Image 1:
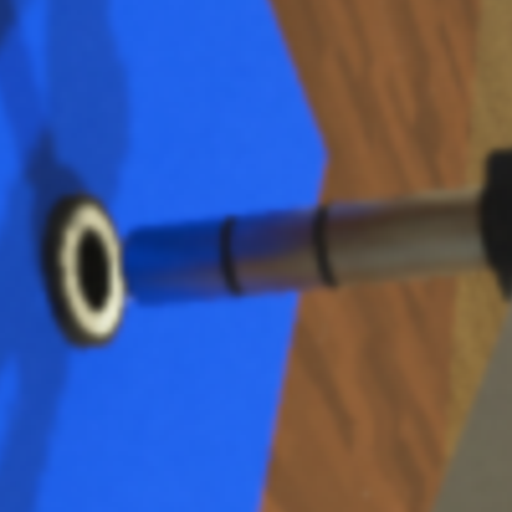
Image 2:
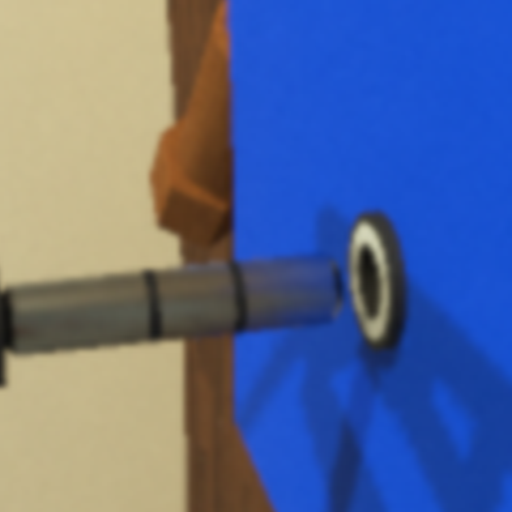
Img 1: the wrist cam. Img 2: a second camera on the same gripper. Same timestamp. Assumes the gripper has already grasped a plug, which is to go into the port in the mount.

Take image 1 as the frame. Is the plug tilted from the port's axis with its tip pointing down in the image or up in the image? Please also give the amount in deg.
down, 0.2°

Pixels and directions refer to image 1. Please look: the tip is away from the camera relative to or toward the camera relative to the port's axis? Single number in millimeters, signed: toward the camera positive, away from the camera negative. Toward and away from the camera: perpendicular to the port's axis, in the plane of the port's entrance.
0.3

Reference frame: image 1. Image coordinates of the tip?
[129, 268]

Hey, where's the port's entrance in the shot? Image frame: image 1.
[93, 270]

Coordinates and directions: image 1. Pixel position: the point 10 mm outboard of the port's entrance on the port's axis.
[208, 257]

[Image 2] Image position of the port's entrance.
[369, 281]

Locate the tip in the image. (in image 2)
[335, 287]

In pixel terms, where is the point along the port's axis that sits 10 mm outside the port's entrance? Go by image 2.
[262, 292]

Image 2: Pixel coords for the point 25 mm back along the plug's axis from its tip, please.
[58, 315]

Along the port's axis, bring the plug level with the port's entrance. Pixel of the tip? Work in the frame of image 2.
[370, 283]

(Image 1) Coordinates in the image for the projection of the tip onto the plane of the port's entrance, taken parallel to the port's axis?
[92, 272]
